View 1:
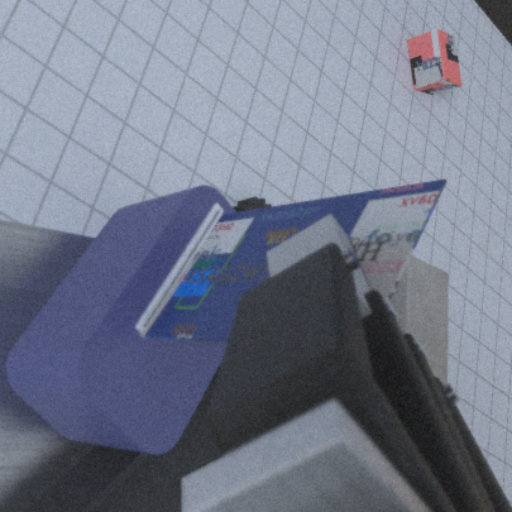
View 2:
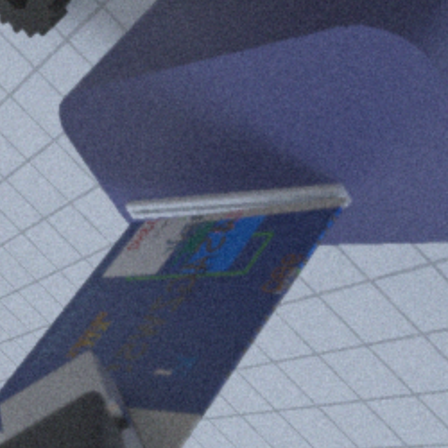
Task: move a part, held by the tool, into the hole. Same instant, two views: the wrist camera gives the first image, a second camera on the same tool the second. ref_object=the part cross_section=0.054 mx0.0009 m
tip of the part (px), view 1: (184, 272)
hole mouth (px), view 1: (184, 264)
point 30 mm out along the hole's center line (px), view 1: (248, 255)
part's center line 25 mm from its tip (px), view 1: (234, 268)
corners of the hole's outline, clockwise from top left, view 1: (217, 210), (219, 212), (147, 326), (145, 323)
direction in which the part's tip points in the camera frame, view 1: [-0.58, 0.14, 0.80]
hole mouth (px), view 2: (221, 206)
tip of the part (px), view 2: (228, 212)
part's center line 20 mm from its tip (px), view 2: (179, 278)
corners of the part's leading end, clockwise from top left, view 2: (136, 221), (341, 196), (343, 200), (138, 224)
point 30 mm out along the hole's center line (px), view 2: (139, 304)
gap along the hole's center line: 2.2 mm
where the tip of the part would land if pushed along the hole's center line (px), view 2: (234, 205)
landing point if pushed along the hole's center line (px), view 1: (180, 272)

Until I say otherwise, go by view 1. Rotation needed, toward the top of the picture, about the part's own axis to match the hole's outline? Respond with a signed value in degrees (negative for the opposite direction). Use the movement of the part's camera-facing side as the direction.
0

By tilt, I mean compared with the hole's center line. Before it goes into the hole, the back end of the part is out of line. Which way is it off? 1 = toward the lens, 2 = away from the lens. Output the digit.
1

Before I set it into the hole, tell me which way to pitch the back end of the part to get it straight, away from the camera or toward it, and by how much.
Away from the camera by 4°

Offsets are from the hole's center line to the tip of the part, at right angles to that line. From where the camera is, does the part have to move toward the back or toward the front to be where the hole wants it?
back

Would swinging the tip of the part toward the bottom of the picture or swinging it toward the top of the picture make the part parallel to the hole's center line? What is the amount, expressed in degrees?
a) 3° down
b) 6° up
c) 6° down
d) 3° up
a

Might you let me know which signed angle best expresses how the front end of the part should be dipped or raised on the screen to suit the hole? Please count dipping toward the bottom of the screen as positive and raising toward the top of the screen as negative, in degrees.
+3°

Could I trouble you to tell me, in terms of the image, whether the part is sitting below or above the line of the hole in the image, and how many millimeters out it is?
Below, 2.4 mm

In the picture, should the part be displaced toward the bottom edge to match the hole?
No
